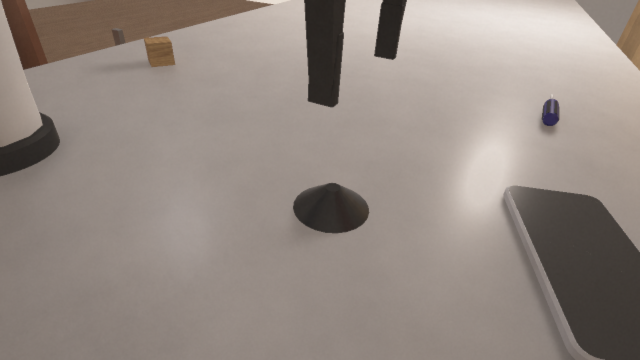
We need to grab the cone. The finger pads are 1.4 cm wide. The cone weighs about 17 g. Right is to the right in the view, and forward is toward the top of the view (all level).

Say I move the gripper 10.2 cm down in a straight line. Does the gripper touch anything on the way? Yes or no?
Yes
